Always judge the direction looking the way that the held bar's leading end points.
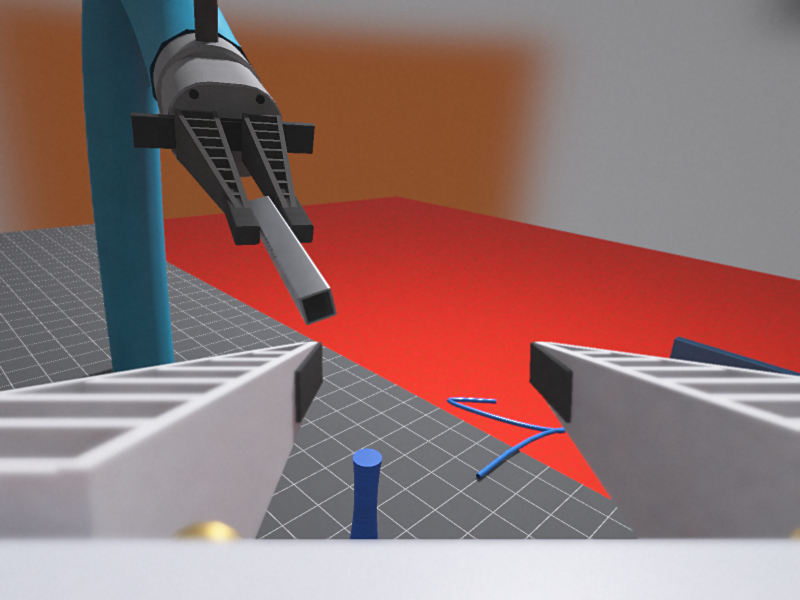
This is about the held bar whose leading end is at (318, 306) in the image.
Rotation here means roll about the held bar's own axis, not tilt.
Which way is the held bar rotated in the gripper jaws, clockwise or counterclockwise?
Clockwise
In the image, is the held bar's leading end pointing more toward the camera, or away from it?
Toward
